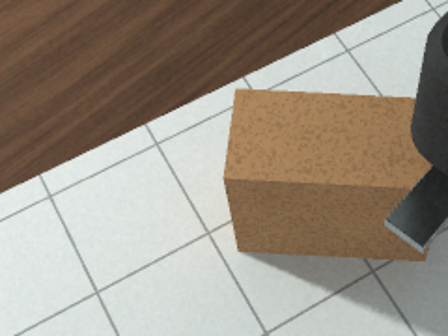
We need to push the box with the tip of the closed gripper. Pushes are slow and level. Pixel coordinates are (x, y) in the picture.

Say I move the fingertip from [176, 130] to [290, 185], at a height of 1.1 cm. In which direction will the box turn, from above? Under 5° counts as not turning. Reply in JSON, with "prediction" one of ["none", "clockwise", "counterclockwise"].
{"prediction": "none"}
